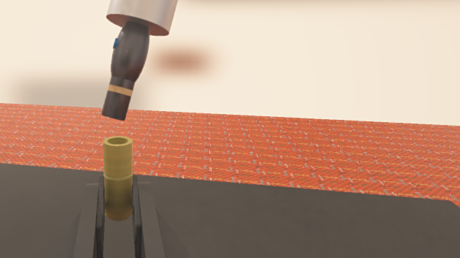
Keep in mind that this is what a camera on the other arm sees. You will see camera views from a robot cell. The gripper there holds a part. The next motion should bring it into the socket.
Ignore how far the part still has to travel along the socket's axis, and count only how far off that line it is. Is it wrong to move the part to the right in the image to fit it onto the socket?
No
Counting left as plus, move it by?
-1.2 mm
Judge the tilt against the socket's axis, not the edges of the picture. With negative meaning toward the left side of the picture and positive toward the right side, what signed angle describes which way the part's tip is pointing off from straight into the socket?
-16°
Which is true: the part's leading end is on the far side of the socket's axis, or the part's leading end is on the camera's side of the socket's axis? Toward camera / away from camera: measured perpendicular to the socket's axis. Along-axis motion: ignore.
camera's side
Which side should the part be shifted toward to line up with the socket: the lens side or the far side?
the far side
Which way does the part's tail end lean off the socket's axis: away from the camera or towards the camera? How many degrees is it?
away, 13°
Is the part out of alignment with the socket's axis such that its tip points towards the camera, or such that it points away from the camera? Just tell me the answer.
towards
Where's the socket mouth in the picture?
(117, 140)
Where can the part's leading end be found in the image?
(112, 117)
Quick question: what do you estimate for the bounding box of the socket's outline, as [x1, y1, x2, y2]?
[107, 137, 128, 144]
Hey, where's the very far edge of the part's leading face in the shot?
(112, 117)
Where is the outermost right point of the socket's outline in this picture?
(128, 140)
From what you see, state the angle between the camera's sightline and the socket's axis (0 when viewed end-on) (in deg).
70°
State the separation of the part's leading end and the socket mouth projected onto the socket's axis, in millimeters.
13.6 mm
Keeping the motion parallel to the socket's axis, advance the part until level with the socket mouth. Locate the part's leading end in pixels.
(113, 174)
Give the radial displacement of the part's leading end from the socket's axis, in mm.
23.0 mm
